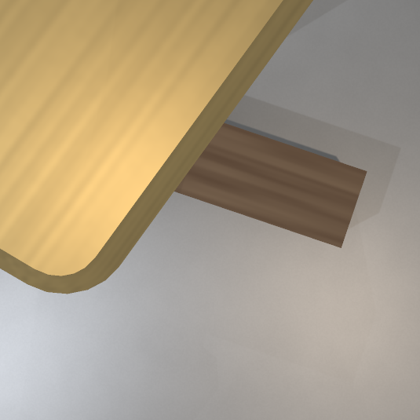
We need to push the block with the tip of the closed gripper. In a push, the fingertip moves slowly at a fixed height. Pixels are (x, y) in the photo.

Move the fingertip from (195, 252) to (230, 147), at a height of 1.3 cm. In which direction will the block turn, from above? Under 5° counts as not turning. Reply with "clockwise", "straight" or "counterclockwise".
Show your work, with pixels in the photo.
In the photo, it goes mostly up.
The center of mass is at (251, 176).
The push's line passes left of the center of mass.
Pushing up, left of the center of mass, turns it clockwise.
Answer: clockwise
